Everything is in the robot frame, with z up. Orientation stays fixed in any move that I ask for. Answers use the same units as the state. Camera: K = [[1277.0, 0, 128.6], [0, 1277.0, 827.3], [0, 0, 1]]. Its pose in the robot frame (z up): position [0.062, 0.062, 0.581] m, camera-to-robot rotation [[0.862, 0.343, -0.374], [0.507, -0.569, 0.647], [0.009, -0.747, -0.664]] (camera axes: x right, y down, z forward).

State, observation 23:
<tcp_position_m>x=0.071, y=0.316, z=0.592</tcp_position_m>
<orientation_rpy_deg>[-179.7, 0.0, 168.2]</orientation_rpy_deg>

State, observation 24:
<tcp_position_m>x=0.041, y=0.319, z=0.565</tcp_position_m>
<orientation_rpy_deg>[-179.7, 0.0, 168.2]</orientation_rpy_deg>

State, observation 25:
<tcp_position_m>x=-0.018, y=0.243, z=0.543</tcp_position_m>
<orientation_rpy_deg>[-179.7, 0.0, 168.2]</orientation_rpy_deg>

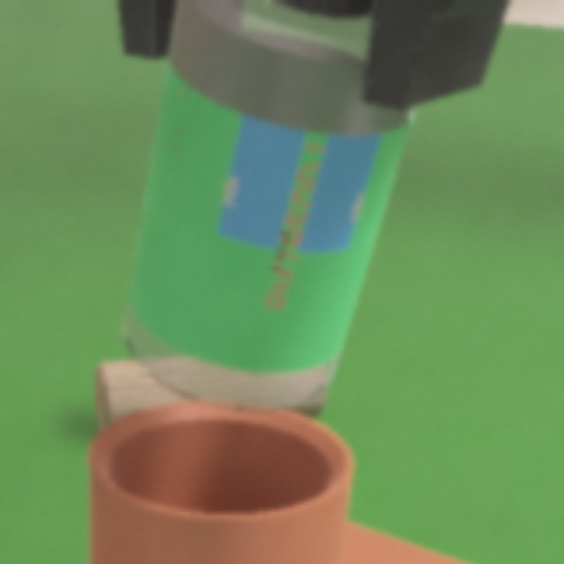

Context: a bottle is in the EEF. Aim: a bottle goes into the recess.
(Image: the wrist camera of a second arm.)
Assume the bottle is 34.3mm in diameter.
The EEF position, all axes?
x=-0.018, y=0.243, z=0.543
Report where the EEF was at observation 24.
x=0.041, y=0.319, z=0.565
